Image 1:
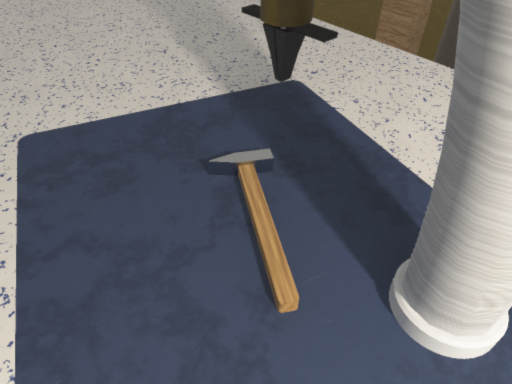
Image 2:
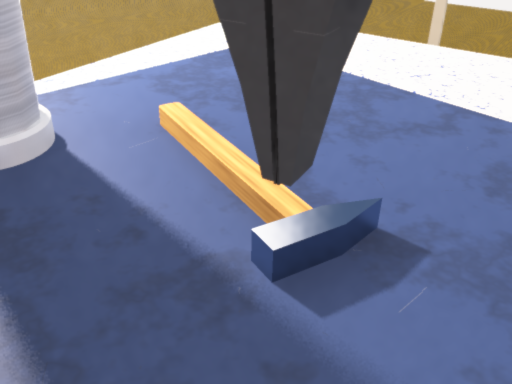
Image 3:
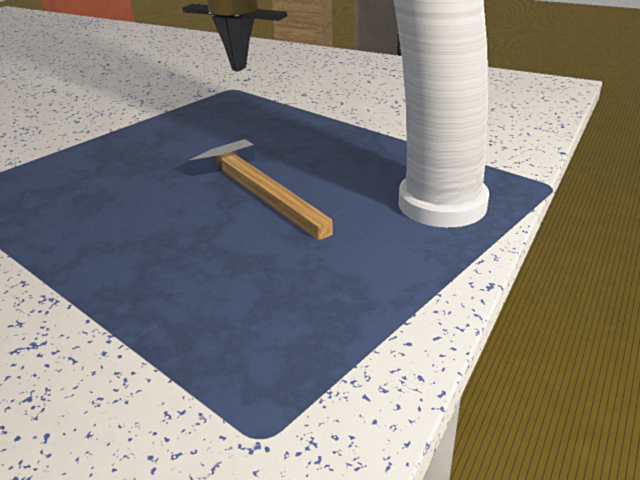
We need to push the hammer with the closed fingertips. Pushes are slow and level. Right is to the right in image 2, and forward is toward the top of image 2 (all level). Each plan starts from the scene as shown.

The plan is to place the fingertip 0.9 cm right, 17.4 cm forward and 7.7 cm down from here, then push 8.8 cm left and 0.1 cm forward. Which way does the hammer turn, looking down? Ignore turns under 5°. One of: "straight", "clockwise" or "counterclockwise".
counterclockwise

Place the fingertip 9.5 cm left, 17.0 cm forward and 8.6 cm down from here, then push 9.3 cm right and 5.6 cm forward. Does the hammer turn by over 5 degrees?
Yes

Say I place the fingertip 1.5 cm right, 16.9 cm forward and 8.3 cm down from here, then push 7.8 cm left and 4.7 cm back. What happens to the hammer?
It slides, and turns counterclockwise by about 45° (seen from above).

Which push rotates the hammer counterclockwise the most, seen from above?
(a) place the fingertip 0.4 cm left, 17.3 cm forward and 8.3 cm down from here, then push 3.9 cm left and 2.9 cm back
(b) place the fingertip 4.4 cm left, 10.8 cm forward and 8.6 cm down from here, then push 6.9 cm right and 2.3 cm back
(a)

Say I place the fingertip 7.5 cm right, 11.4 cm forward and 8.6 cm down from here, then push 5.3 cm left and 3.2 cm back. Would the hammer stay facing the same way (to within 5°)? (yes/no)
no

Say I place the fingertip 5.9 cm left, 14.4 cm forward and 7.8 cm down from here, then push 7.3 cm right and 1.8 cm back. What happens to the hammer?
It slides, and turns clockwise by about 35° (seen from above).

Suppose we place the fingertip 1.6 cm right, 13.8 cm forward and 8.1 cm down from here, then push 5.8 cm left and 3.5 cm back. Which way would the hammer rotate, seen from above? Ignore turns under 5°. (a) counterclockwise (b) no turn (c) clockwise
a

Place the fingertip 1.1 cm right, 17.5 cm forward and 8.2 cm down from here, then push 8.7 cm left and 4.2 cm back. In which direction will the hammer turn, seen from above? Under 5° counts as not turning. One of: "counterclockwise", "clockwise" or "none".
counterclockwise

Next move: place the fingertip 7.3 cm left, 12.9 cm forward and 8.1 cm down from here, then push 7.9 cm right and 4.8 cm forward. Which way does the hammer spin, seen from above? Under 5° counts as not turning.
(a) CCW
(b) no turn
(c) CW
c

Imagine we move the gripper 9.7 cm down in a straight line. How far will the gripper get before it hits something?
About 9.0 cm
